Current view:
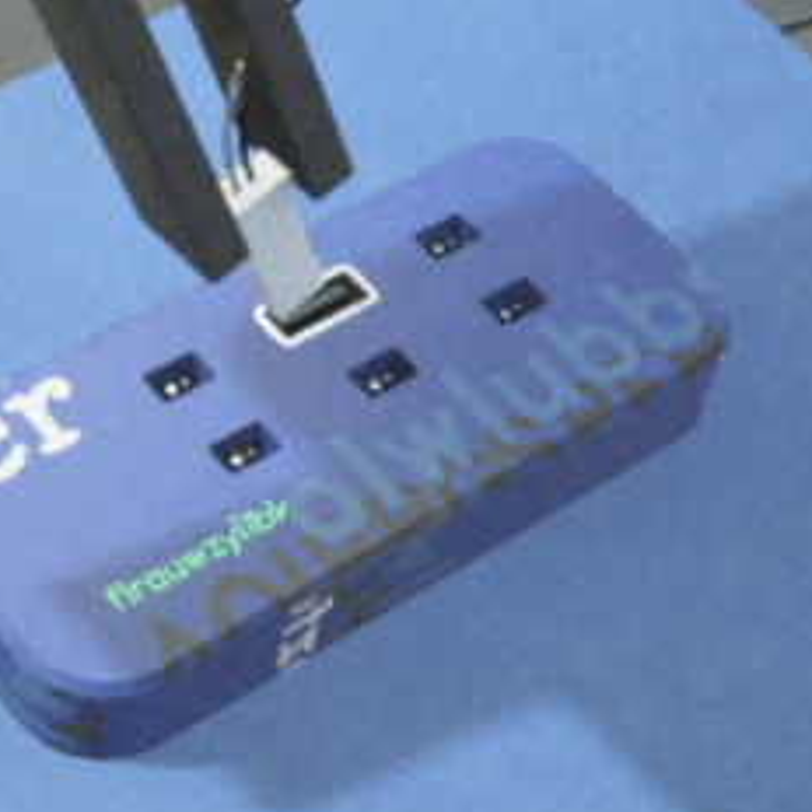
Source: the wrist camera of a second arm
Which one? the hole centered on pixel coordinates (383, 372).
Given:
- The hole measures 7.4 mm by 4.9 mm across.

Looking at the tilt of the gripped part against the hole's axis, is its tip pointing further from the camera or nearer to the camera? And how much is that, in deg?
6° further

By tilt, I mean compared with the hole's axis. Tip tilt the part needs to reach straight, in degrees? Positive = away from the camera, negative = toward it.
-6°

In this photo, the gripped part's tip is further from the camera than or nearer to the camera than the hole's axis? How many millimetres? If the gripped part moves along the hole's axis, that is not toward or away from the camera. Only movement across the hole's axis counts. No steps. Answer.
4.0 mm further

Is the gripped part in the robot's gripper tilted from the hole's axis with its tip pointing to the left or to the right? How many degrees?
21° right

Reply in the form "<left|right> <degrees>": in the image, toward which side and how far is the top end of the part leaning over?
left 21

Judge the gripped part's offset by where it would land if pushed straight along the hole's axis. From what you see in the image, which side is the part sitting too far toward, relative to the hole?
The left

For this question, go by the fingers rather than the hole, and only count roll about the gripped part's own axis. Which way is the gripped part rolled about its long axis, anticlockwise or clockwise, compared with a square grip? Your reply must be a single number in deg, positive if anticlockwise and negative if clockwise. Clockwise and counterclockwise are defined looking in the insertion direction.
0

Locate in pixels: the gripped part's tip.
(291, 292)

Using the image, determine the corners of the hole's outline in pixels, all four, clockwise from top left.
(344, 372), (394, 345), (421, 372), (371, 400)

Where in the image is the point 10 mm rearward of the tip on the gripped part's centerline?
(266, 235)

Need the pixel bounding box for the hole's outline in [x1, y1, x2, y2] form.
[344, 345, 421, 400]

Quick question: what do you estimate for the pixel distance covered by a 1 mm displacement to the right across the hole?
8.9

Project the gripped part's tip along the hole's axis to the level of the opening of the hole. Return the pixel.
(286, 330)

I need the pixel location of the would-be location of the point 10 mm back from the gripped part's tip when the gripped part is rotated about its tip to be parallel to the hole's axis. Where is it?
(300, 228)
